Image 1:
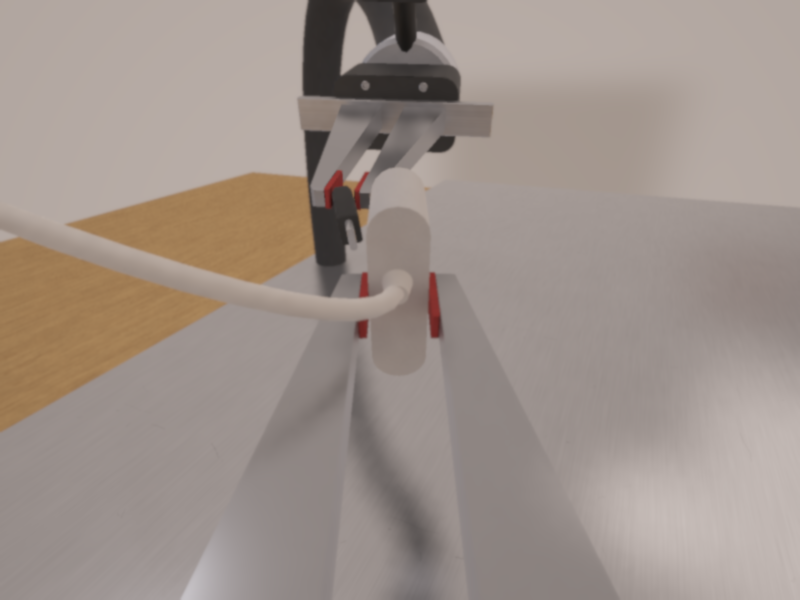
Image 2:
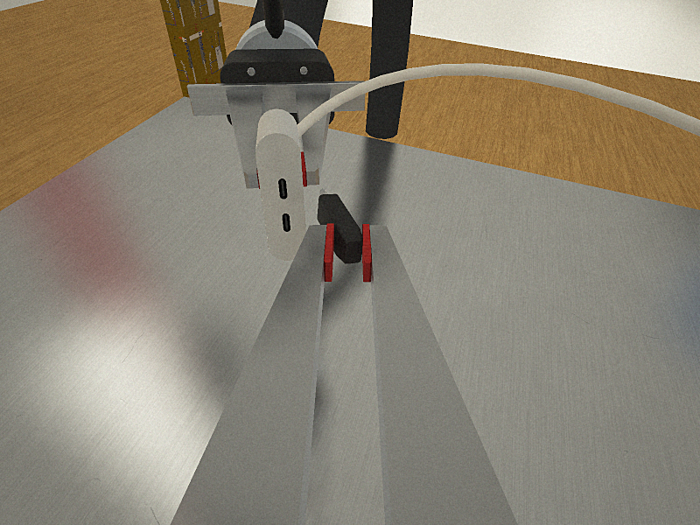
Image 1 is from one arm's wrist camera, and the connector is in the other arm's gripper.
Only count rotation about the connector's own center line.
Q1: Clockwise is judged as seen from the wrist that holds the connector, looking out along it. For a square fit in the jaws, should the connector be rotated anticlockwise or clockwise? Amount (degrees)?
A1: 7 degrees anticlockwise
